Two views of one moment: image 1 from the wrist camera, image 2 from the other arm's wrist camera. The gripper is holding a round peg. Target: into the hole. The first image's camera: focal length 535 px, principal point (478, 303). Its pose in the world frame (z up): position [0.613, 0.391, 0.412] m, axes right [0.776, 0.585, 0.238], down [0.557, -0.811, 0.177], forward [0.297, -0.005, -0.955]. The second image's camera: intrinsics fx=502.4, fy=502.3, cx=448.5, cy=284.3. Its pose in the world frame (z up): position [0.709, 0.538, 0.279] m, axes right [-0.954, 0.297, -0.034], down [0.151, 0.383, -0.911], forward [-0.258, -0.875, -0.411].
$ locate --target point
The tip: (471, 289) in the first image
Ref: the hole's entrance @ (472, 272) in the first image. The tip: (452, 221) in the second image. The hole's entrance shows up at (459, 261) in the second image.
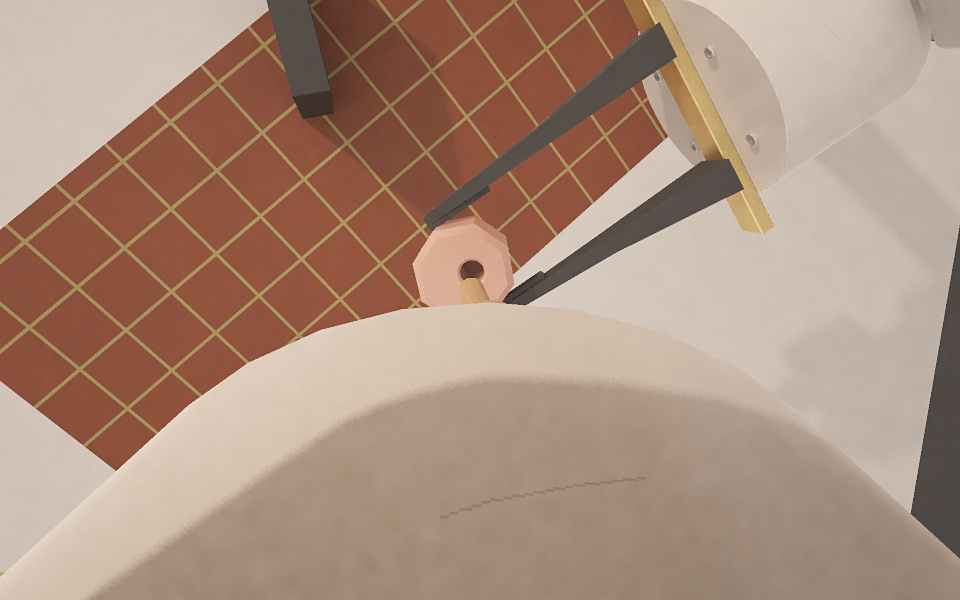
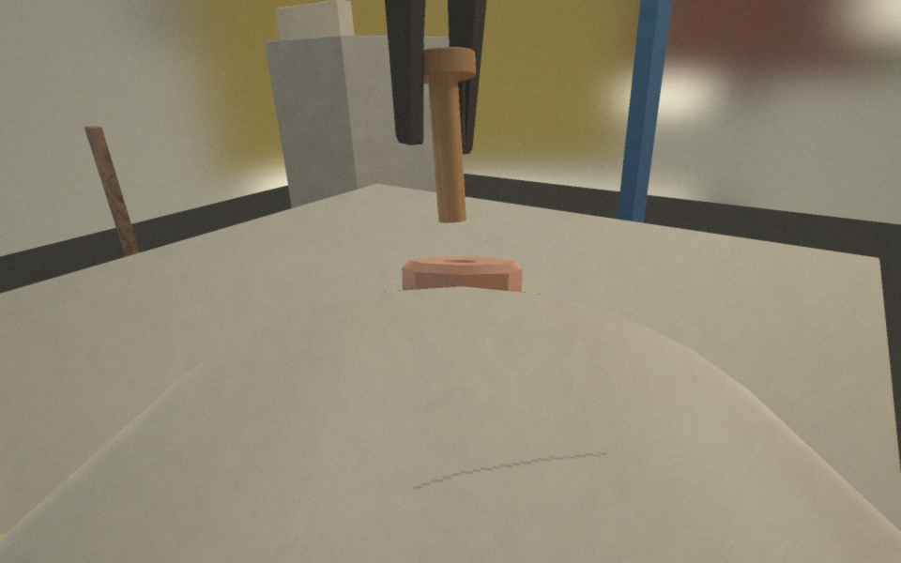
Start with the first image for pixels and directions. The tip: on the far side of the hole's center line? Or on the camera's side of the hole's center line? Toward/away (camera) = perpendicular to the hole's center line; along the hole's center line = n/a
far side

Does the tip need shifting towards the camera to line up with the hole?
yes

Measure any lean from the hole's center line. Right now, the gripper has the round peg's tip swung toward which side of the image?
Left

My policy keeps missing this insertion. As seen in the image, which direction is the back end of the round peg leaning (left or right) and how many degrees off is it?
Right, 8 degrees
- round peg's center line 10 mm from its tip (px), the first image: (474, 298)
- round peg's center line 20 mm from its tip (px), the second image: (448, 155)
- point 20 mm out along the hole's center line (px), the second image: (460, 196)
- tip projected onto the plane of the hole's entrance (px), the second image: (452, 260)
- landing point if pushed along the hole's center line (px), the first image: (472, 280)
